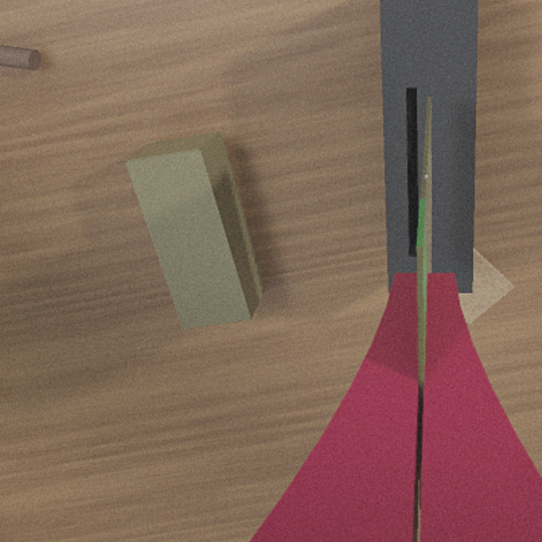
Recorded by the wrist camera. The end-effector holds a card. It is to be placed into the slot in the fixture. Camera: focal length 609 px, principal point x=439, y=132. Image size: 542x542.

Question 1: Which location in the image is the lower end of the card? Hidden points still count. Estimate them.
x=429, y=186
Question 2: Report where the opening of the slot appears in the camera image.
x=412, y=176
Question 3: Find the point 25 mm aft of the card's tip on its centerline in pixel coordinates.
x=428, y=225
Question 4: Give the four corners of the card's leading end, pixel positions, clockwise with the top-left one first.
x=427, y=101, x=431, y=101, x=431, y=265, x=428, y=265
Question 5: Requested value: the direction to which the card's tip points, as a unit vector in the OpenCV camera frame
[0.00, -0.30, 0.95]
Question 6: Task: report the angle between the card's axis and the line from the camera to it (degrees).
23
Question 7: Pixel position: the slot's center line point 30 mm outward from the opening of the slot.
x=407, y=219
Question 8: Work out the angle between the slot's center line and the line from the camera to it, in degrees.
22
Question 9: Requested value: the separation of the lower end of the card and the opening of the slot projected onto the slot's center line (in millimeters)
12.9
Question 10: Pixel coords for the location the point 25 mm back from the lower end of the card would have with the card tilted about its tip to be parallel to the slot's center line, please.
x=428, y=225
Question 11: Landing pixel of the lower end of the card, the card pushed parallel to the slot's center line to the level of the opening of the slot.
x=430, y=170
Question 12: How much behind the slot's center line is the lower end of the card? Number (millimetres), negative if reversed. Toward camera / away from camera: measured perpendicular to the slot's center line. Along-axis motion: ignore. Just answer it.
-2.5
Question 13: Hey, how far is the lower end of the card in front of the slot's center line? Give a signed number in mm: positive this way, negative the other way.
2.5
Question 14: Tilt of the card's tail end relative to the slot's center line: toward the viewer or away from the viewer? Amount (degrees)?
0°
